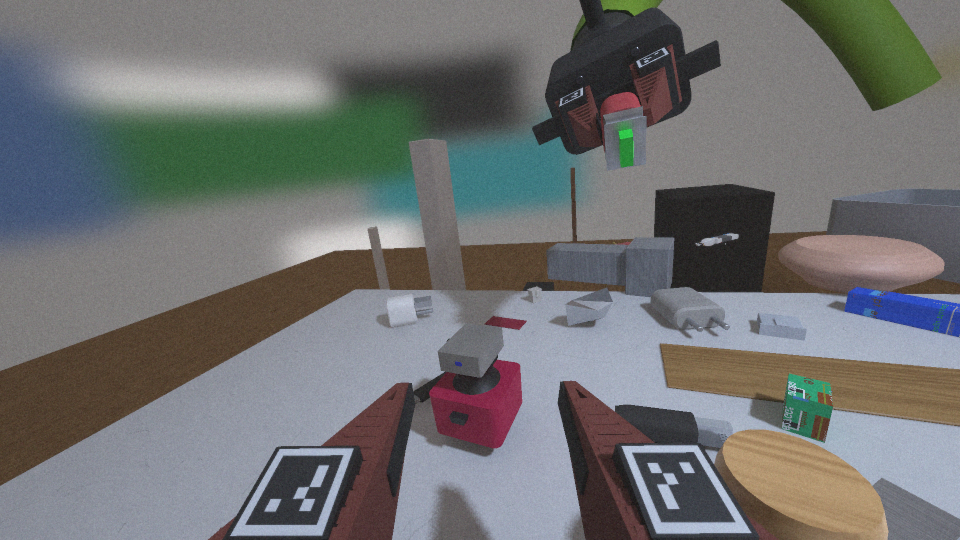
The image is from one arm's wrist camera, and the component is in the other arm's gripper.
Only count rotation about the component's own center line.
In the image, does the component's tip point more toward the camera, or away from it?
Toward
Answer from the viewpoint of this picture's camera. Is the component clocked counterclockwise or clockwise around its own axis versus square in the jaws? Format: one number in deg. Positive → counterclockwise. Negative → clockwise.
-12
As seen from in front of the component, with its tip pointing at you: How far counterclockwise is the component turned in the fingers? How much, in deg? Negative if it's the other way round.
-12
